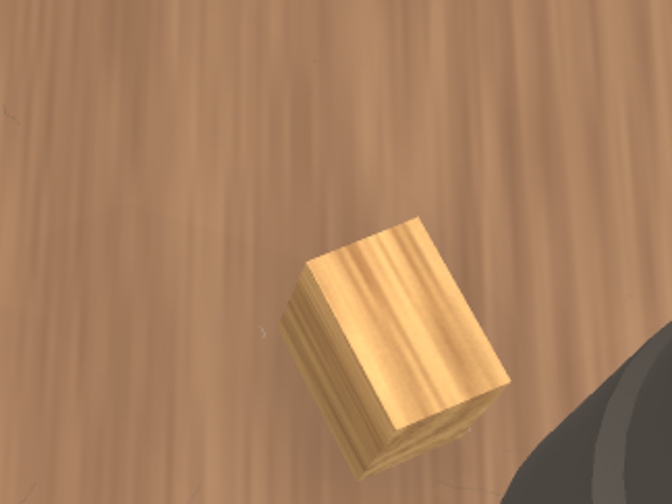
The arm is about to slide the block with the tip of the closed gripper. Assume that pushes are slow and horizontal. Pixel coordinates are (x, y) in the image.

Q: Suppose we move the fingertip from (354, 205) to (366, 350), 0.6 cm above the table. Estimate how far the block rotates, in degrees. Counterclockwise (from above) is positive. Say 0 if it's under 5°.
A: 0
